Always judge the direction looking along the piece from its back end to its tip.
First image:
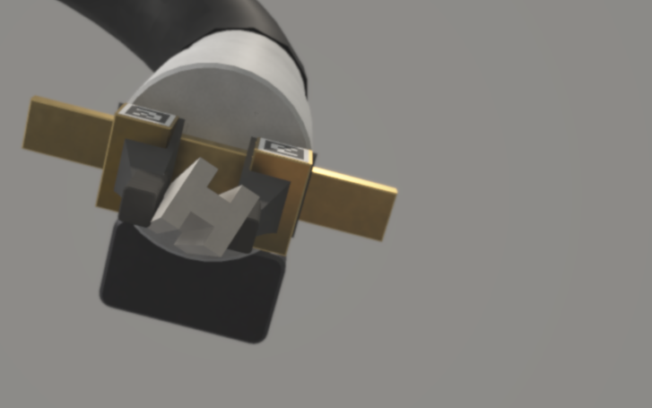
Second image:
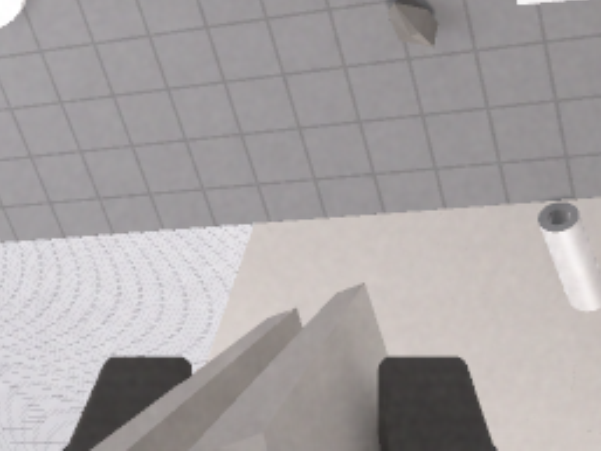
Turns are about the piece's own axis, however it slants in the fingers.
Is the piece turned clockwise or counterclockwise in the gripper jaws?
Counterclockwise

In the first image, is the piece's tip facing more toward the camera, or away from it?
Toward

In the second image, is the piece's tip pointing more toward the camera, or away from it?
Away

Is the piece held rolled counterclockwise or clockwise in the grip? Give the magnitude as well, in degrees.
Counterclockwise, 18°
